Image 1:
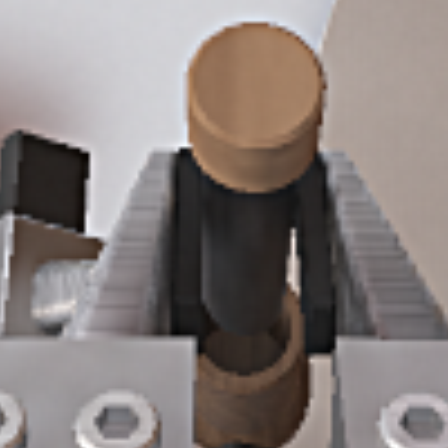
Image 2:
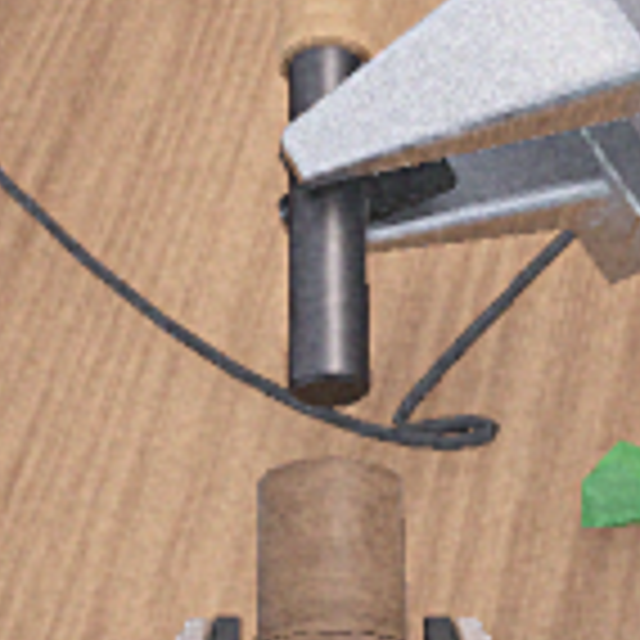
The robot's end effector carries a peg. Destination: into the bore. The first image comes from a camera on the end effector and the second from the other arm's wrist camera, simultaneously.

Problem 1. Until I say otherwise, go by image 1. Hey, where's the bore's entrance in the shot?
(243,325)

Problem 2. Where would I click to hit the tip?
(244,297)

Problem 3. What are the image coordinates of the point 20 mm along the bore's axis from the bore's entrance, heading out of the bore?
(246,257)

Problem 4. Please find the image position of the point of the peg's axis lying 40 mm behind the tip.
(253,125)

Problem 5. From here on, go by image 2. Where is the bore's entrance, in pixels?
(330,480)

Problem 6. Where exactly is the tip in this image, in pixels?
(329,394)

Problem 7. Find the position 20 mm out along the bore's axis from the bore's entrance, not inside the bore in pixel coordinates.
(328,293)

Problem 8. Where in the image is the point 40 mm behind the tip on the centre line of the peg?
(325,60)

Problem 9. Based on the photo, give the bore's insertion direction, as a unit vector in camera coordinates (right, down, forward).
[0.00, 0.90, -0.44]

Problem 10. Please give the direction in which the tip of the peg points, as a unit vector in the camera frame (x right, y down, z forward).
[0.00, 0.90, -0.44]

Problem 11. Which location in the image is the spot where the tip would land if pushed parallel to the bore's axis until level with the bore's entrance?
(330,480)

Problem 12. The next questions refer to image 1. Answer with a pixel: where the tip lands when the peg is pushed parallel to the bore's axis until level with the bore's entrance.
(243,325)

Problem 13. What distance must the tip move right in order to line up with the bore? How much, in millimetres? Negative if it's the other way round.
0
